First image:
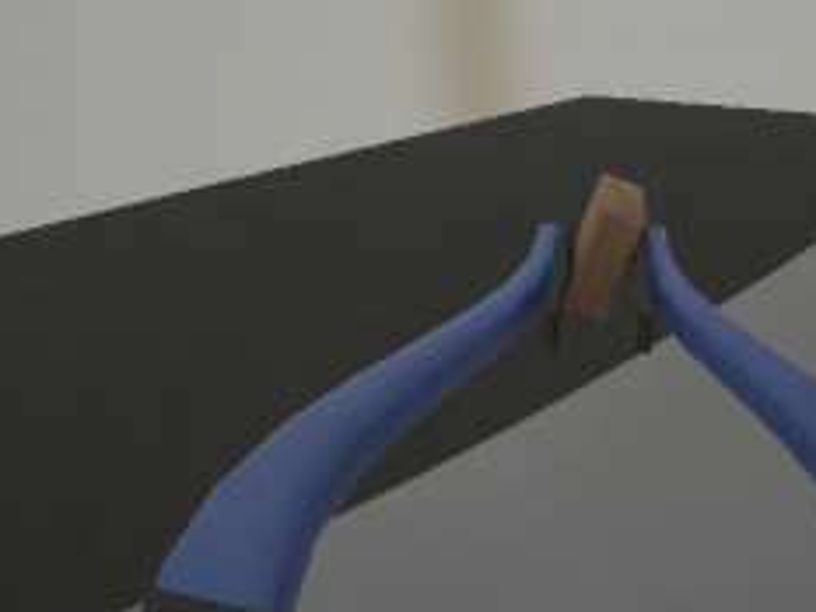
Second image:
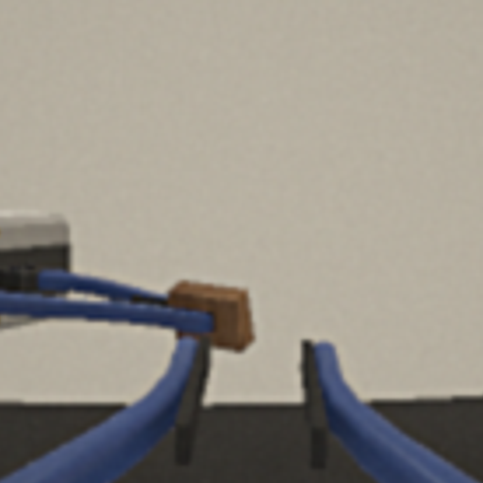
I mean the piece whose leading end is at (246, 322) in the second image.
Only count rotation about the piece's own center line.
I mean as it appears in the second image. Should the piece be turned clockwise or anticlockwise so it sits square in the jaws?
Clockwise

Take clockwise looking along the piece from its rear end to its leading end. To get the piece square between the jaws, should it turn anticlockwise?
Yes

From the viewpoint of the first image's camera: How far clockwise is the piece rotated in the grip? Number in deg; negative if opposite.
20

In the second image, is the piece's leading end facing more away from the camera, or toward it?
Toward
